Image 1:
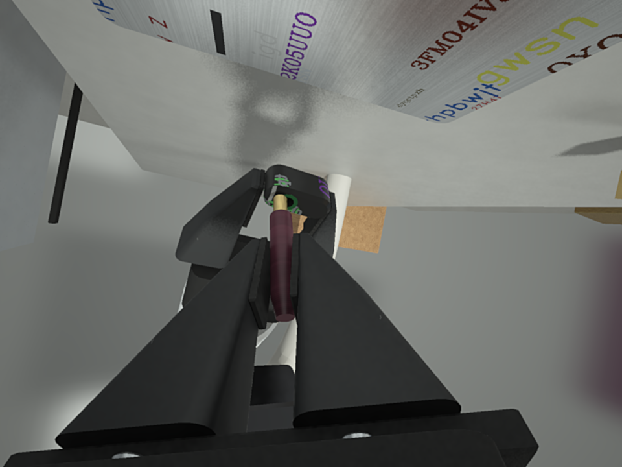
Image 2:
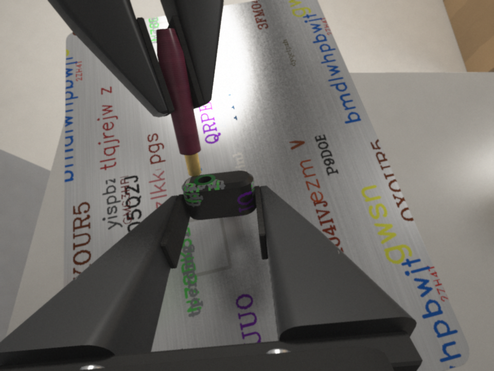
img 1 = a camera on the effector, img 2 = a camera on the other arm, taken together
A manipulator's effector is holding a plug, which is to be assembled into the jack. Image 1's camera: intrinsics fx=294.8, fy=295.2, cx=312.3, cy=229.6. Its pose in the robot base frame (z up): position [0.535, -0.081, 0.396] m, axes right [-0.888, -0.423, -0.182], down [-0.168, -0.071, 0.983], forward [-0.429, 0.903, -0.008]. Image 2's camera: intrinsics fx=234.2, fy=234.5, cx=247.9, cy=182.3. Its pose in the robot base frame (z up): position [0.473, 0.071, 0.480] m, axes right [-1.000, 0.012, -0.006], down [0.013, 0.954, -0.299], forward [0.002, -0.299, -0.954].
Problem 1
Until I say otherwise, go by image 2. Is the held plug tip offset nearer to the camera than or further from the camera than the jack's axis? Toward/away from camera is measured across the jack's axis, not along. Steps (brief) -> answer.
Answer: Image 2: tip at (195, 174), jack at (204, 179)
Image 1: tip at (279, 198), jack at (287, 202)
Let g be the gap along the axis, d the offset away from image 2's camera, and s the offset to the right in image 2
s ≈ -3.3 mm
In image 2 it looks 2.9 mm out along the axis: 0.89 g + 0.46 d + 0.01 s = 2.9
In image 1 it looks -1.7 mm out along the axis: 0.69 g - 0.72 d + 0.08 s = -1.7
Solving: g = 1.5 mm, d = 3.4 mm
Answer: further
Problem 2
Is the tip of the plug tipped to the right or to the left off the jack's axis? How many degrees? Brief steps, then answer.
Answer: Tip at (195, 174)
50 mm back along its center line: (167, 39)
If it were straight, that would be at (160, 40)
The difference has a component of 6.7 px to the right
At about 3.15 px/mm, that's 6.7 / 3.15 = 2.1 mm
Its rear end leans asin(2.1 / 50) = 2° that way, so its tip points to the left
Answer: left, 2°
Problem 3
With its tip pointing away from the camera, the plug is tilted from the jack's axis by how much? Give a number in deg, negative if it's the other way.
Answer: -1
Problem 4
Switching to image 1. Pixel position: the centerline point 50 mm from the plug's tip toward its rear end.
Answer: (284, 309)
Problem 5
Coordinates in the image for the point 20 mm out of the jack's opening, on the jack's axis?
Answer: (287, 238)
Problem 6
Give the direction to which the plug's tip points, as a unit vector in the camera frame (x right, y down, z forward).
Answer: [-0.10, -0.75, 0.65]
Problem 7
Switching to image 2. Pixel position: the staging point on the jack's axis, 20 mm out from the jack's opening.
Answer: (193, 134)
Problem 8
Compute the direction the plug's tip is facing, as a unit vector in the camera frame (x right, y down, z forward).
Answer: [0.07, 0.87, 0.49]
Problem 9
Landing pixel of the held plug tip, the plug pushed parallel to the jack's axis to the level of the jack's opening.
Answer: (196, 177)
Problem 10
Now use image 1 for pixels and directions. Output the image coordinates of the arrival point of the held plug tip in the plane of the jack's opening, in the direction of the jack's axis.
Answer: (279, 195)
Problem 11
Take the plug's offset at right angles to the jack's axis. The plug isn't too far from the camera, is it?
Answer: No, it isn't.
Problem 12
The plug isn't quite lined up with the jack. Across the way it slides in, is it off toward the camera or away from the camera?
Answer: toward
